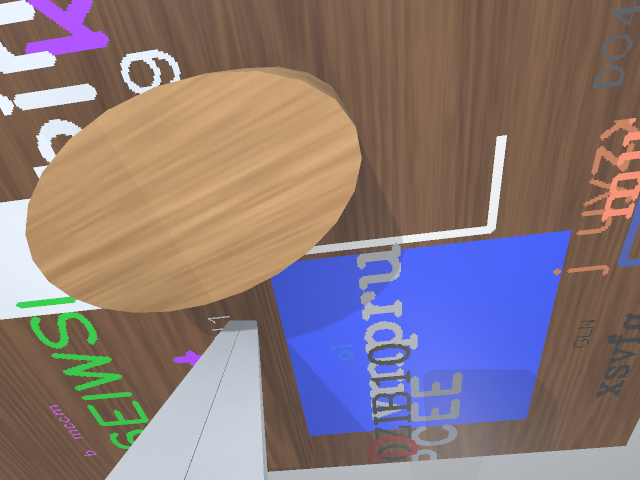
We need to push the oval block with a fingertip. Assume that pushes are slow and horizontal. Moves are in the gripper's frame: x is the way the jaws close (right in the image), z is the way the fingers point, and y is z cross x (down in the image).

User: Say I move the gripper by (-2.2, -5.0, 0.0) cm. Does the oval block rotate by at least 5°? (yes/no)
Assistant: yes
